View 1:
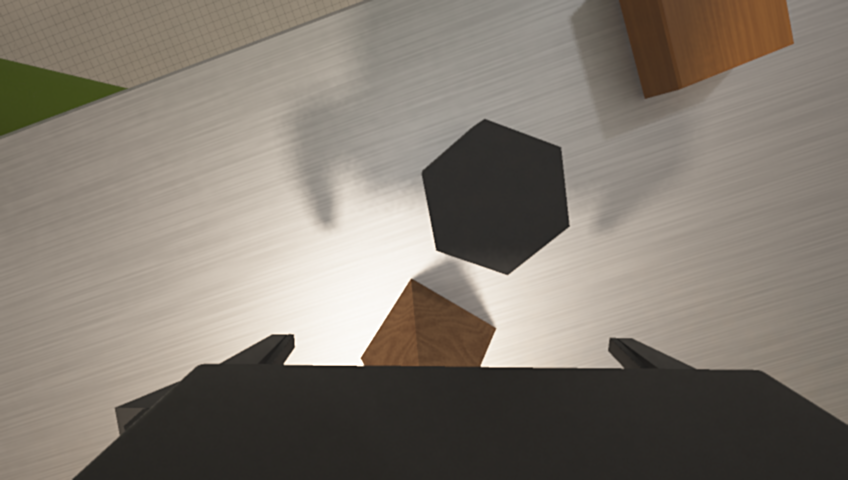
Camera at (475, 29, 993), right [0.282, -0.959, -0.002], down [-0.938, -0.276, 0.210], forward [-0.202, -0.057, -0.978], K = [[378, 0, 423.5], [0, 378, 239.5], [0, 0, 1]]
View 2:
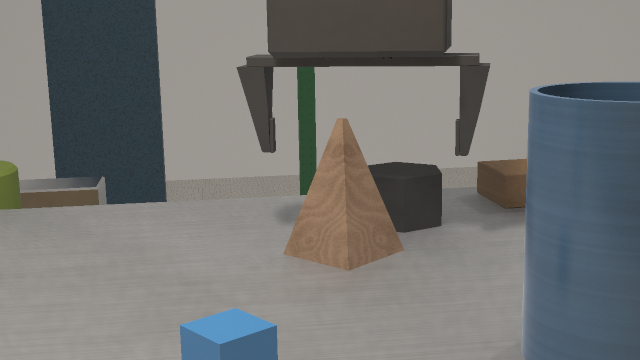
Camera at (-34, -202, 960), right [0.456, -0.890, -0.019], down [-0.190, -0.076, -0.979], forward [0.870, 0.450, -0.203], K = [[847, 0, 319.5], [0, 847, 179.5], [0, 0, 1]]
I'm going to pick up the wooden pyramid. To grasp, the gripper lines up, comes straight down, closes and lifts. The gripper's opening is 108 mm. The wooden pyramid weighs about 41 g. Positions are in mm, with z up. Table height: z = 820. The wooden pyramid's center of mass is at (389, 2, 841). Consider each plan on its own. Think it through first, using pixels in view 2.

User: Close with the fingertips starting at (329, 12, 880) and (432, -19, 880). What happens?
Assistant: Open fingertips: (272, 167) and (405, 140)
Their height above the table: 60 mm
Way in: clear.
The fingers overlap it by 7 mm from their tips.
Width at the pads: 13 mm
Once gripped, the pads press on it about 15° from head-on.
Weight: about 41 g
Center of mass: (343, 216), 6 mm horizontally from the middle of where it's gripped
The pads can hold that.
Answer: It's held firmly, and lifts cleanly.

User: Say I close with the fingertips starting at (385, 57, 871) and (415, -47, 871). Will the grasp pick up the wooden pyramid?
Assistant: Open fingertips: (255, 159) and (440, 162)
Their height above the table: 51 mm
Way in: clear.
The fingers overlap it by 10 mm from their tips.
They meet a corner or a slope.
That's too steep for friction to hold.
Answer: No

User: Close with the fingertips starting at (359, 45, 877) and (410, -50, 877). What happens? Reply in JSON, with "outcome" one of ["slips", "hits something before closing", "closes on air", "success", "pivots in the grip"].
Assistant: Open fingertips: (248, 158) and (442, 153)
Their height above the table: 57 mm
Way in: clear.
The fingers overlap it by 18 mm from their tips.
They meet a corner or a slope.
That's too steep for friction to hold.
Answer: {"outcome": "slips"}

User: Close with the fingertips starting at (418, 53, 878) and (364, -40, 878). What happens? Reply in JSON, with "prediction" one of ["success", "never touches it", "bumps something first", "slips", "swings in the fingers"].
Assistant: Open fingertips: (288, 140) and (395, 165)
Their height above the table: 58 mm
Way in: clear.
The fingers overlap it by 19 mm from their tips.
Width at the pads: 16 mm
Once gripped, the pads press on it about 20° from head-on.
Weight: about 41 g
Center of mass: (343, 216), 0 mm horizontally from the middle of where it's gripped
The pads can hold that.
Answer: {"prediction": "success"}
